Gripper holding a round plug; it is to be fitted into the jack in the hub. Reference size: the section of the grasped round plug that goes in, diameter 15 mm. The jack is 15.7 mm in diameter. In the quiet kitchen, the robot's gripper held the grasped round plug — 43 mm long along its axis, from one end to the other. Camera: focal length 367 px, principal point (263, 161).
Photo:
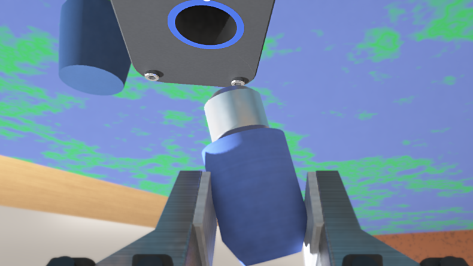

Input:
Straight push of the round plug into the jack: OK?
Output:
No. Tilt the round plug's back end 15.0 deg to the left, pivoting on its tip. Shift the round plug 0.0070 m to the left and 0.0060 m nearer to the camera. Then push it straight in.

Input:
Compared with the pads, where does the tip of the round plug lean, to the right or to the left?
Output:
Left
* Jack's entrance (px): (206, 26)
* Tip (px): (230, 95)
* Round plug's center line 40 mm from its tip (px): (270, 247)
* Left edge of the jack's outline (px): (175, 23)
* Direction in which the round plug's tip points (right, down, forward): [-0.25, -0.94, 0.23]
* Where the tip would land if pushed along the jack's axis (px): (232, 43)
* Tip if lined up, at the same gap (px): (203, 81)
